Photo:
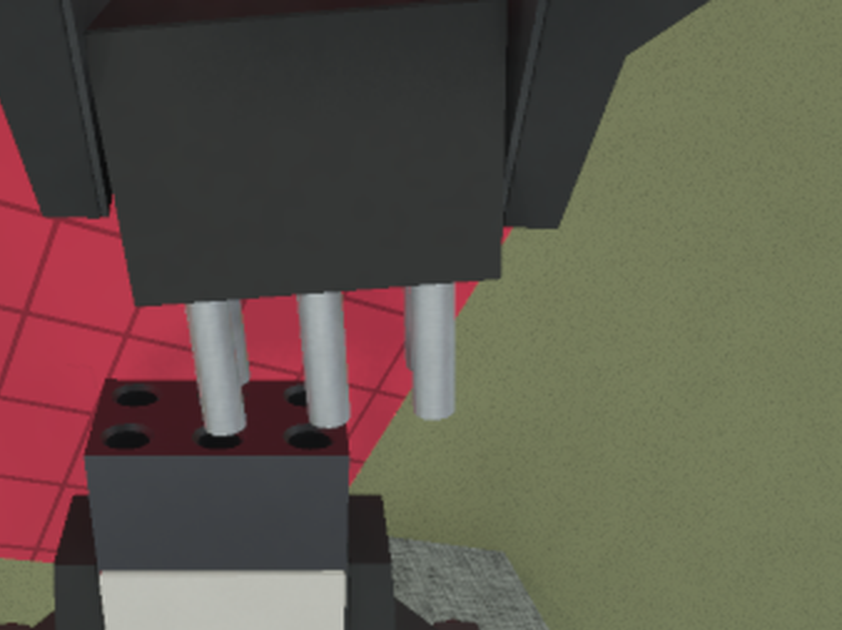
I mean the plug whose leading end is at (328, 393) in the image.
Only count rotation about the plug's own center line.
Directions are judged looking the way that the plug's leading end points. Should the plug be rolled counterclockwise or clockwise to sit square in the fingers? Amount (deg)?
0.0 deg
